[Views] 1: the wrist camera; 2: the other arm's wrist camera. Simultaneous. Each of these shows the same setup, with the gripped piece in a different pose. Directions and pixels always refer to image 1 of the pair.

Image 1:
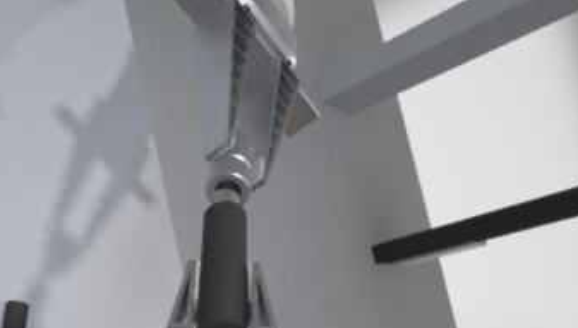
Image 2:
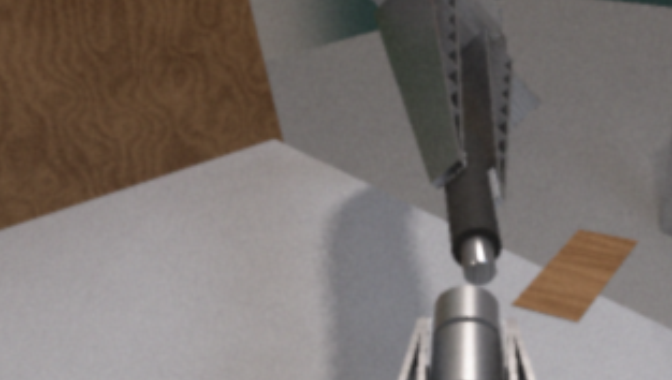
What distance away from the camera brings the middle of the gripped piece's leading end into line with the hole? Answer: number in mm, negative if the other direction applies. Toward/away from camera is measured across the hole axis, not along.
4
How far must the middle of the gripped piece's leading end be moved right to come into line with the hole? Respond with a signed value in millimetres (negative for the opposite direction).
1
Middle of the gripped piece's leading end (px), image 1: [225, 198]
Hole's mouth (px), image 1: [227, 192]

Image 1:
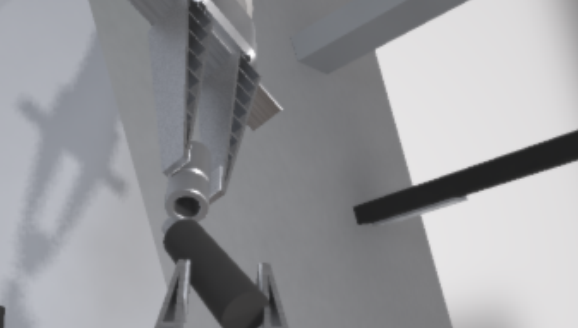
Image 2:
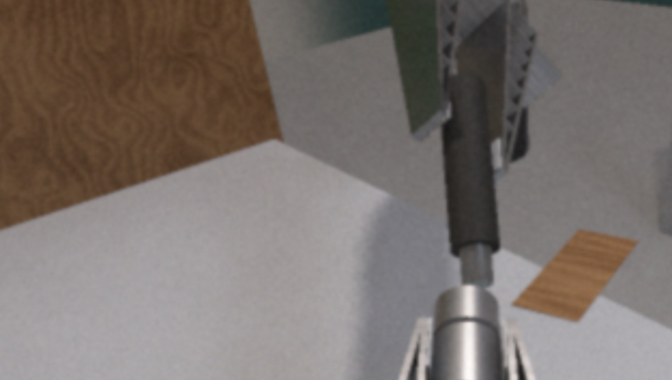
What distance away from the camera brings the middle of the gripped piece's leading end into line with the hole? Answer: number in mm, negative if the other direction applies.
0
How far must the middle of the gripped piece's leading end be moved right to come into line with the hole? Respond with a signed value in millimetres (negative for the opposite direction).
4
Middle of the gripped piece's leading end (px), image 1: [173, 226]
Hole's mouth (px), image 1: [186, 207]

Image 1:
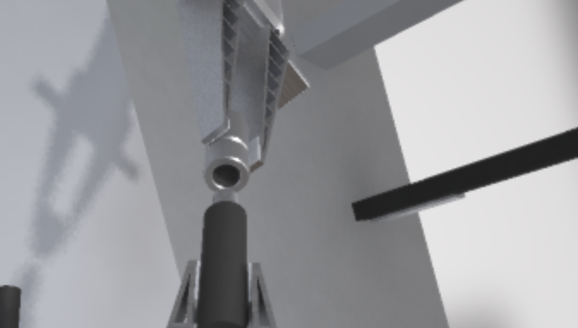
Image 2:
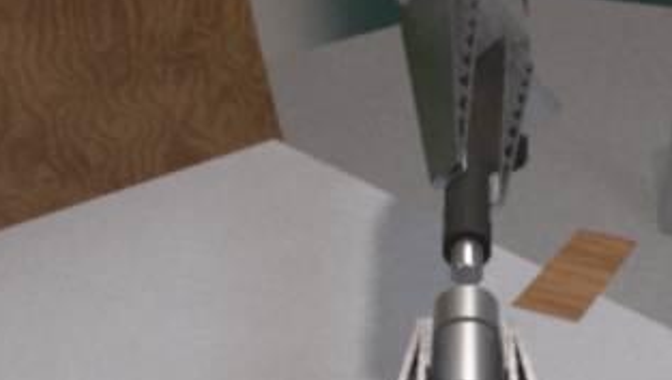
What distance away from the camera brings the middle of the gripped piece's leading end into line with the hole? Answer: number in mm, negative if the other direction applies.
0
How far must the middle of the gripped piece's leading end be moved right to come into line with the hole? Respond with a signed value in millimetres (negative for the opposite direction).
0
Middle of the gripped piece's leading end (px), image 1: [225, 198]
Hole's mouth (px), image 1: [226, 176]

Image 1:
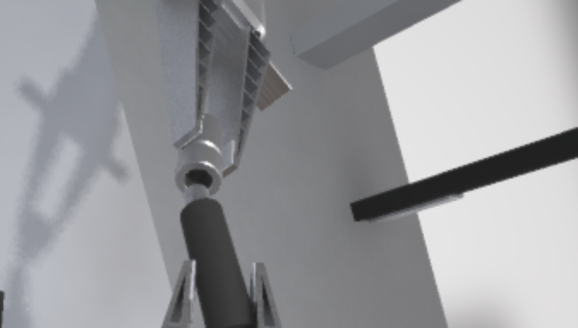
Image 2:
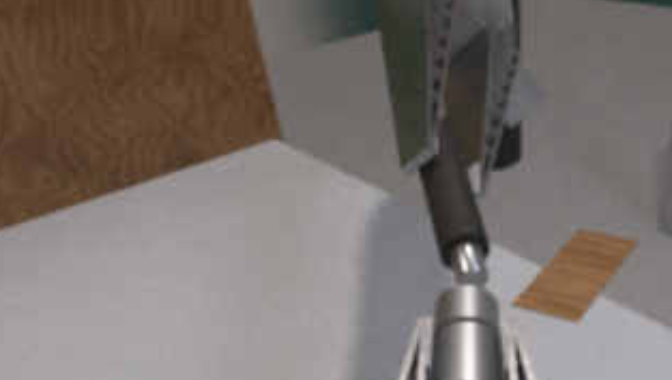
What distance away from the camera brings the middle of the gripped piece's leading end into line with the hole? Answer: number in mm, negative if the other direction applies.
2
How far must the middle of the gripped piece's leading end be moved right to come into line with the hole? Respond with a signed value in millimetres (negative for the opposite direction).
1
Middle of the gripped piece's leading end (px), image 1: [195, 193]
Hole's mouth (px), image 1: [198, 181]

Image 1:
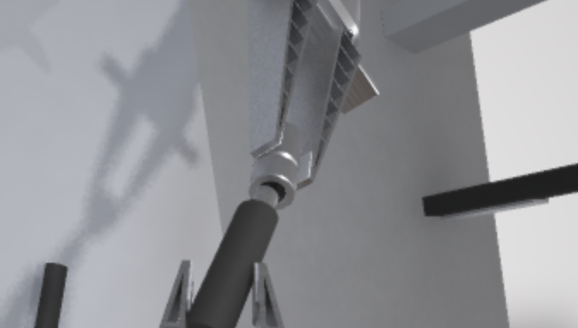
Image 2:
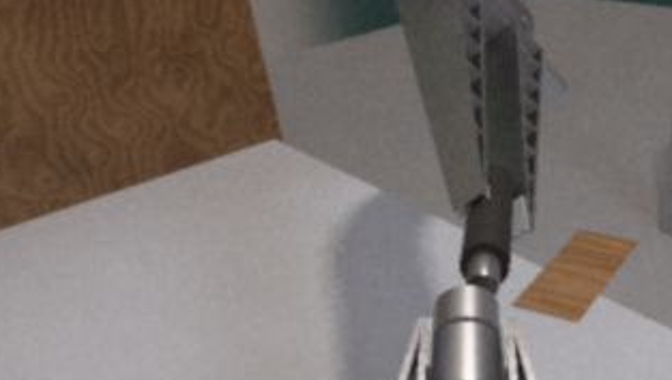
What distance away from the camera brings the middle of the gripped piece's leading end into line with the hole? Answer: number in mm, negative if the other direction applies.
4
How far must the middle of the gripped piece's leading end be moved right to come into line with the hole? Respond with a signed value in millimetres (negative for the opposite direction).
2
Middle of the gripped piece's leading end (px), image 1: [266, 195]
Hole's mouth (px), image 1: [271, 193]
